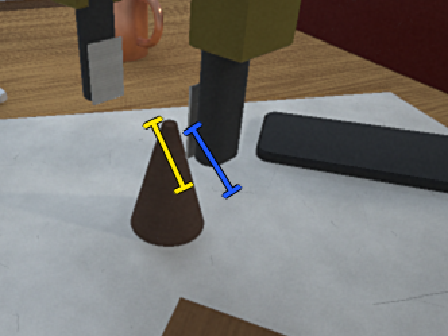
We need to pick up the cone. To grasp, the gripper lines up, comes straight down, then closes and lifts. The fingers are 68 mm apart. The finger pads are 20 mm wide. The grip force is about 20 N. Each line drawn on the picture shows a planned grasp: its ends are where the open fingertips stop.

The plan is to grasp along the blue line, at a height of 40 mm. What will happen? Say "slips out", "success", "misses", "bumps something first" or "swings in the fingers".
misses
